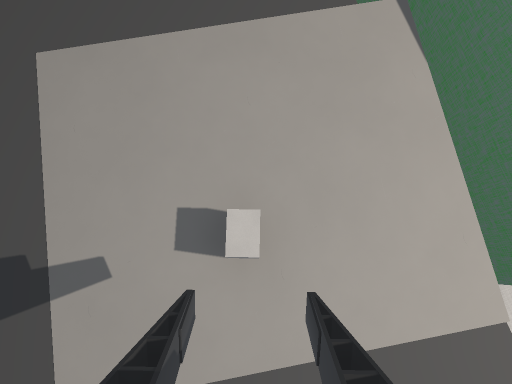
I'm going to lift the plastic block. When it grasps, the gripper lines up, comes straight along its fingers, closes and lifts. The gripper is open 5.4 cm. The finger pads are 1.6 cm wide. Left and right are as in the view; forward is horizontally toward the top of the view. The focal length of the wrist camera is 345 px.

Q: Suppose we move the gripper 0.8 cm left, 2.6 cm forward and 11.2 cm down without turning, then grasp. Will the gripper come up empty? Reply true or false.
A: false
